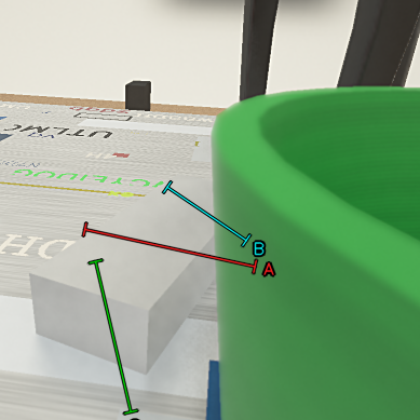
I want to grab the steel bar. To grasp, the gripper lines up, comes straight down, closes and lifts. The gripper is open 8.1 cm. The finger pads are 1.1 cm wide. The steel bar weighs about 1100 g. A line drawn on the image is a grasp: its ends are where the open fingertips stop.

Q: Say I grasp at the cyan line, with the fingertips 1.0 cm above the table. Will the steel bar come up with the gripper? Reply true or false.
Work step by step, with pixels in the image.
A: Open fingertips: (167, 187) and (246, 240)
Way in: clear.
The fingers overlap it by 1.5 cm from their tips.
They meet a corner or a slope.
That's too steep for friction to hold.
Answer: false
